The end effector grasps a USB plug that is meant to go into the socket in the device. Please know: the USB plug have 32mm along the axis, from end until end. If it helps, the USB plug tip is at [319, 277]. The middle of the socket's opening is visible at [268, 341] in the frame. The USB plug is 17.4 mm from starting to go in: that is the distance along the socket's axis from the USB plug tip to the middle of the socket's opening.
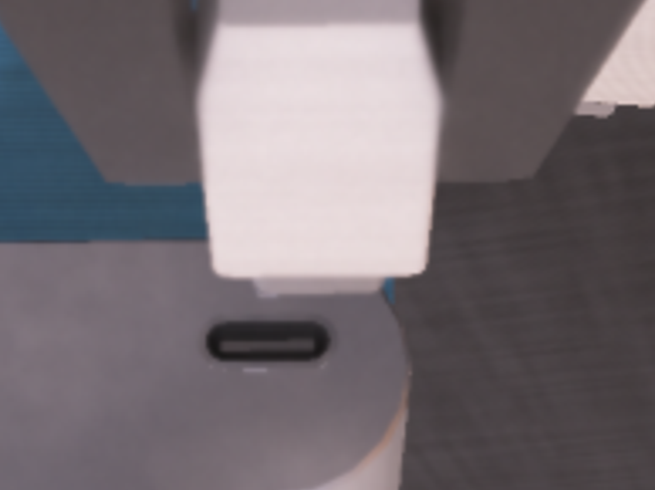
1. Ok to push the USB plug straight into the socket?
Not yet. Swing the USB plug's back end 3 degrees toward the camera, pivoting on its tip. Move the USB plug 0.36 cm left and 0.29 cm away from the camera. Then push it straight in.
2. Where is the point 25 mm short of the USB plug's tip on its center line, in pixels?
[318, 55]
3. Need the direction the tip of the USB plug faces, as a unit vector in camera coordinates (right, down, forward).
[-0.01, 0.38, 0.93]
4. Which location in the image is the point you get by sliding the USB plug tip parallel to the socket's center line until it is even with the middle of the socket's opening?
[320, 376]
